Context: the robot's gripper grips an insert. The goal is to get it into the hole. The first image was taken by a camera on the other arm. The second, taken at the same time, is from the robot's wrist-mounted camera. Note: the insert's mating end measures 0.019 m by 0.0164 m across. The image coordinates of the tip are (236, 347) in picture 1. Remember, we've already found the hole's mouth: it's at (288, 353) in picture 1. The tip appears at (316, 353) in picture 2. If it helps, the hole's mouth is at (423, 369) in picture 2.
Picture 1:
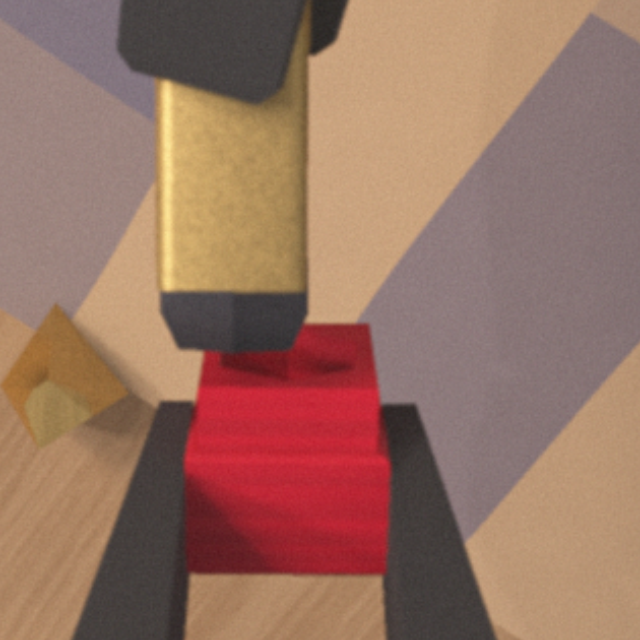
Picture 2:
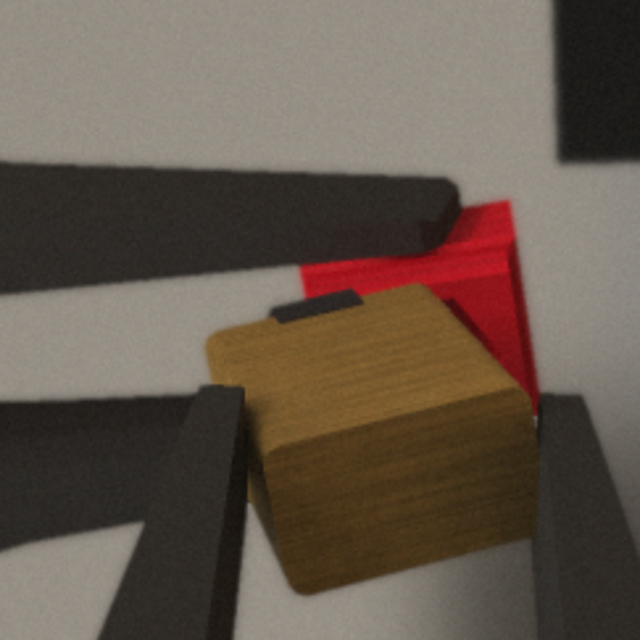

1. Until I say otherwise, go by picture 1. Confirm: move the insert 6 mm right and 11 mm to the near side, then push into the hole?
No. That move goes the wrong way. Swing the insert's rear end 15° to the near side, pivoting on its tip. Shift the insert 6 mm right and 11 mm to the far side. Then slide it straight in.
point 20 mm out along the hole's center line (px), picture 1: (290, 192)
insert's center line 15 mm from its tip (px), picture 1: (236, 214)
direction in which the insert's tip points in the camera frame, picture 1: [-0.01, 0.99, 0.14]
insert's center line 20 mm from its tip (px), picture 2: (355, 412)
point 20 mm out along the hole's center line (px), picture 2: (425, 438)
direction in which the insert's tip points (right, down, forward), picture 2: [-0.25, -0.35, 0.90]
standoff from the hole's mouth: 5 mm
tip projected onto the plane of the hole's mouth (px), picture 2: (318, 338)
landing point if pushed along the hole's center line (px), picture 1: (236, 387)
